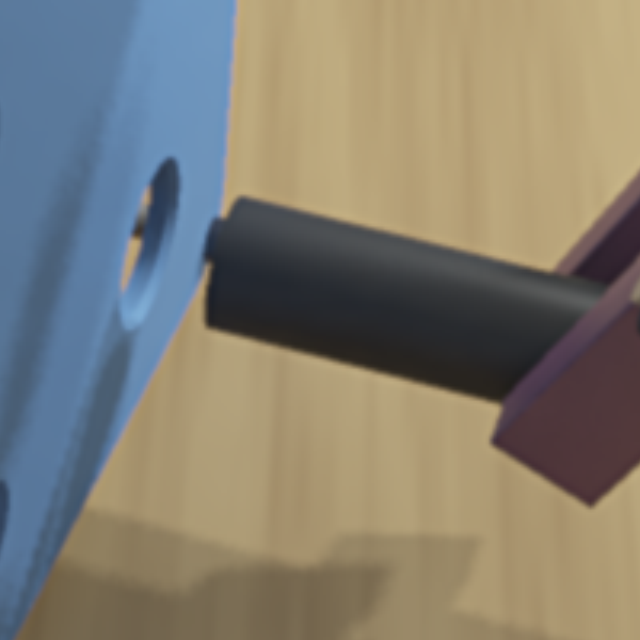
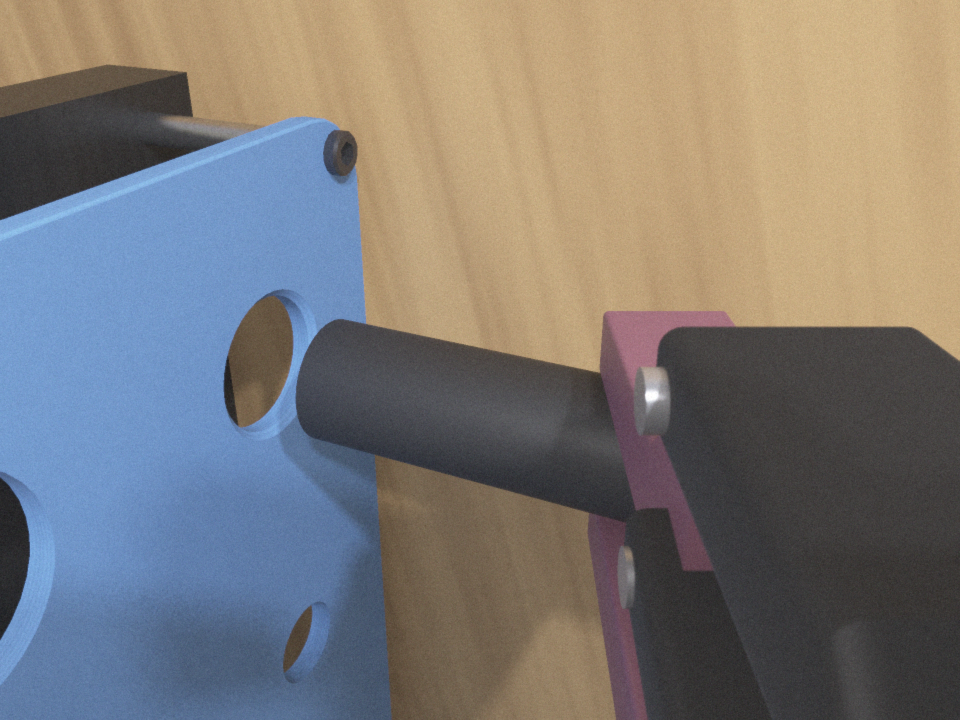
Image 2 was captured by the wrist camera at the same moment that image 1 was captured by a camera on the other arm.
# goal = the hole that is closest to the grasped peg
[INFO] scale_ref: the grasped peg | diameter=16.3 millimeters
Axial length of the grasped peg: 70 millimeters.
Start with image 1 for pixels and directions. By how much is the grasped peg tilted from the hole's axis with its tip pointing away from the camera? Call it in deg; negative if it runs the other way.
0
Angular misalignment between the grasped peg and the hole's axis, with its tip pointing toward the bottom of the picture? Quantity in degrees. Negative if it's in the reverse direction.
0
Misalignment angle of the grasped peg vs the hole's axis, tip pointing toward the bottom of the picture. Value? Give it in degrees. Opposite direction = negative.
0
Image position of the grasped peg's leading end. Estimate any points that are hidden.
(225, 262)
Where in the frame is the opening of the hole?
(151, 243)
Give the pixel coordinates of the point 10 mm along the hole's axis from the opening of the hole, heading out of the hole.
(231, 263)
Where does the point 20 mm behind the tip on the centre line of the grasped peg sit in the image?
(389, 304)
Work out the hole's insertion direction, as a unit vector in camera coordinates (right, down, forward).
[-0.94, -0.25, 0.22]
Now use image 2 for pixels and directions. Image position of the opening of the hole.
(274, 365)
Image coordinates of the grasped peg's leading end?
(331, 379)
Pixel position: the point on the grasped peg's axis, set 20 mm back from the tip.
(467, 411)
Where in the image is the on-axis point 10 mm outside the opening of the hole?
(336, 380)
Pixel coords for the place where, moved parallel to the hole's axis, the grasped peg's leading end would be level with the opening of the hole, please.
(274, 365)
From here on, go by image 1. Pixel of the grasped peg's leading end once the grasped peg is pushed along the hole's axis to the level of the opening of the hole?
(151, 243)
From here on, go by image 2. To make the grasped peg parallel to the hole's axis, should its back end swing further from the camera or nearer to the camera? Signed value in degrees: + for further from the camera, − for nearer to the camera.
0
